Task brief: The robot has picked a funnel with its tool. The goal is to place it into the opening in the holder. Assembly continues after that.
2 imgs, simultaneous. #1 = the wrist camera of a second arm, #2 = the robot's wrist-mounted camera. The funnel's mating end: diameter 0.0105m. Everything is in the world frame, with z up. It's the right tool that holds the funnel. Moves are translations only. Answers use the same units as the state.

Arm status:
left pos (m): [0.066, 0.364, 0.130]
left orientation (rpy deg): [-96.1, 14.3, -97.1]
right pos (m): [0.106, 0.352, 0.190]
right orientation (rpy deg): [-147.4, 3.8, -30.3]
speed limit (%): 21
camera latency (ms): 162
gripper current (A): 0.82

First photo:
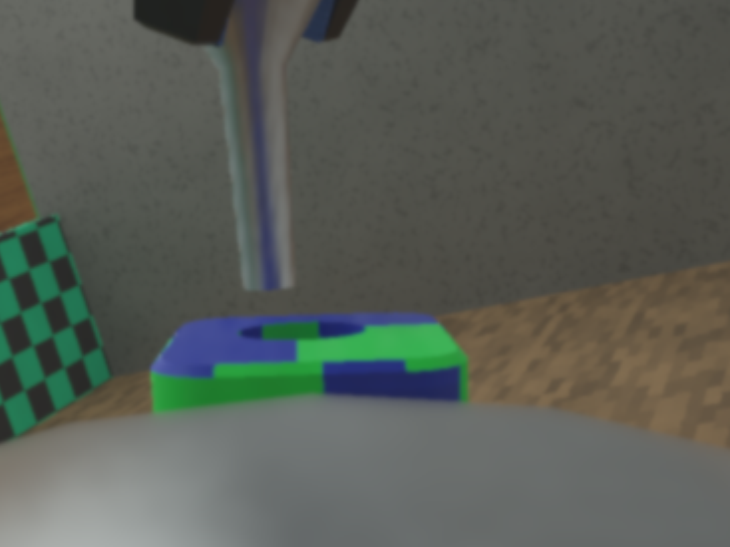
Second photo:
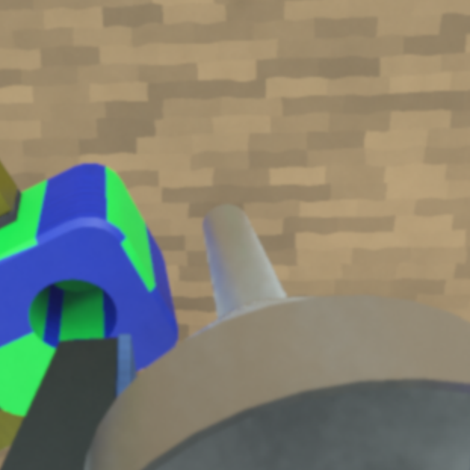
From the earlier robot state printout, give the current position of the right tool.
[0.106, 0.352, 0.190]
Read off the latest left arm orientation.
[-96.1, 14.3, -97.1]
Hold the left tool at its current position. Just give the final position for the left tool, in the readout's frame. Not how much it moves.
[0.066, 0.364, 0.130]
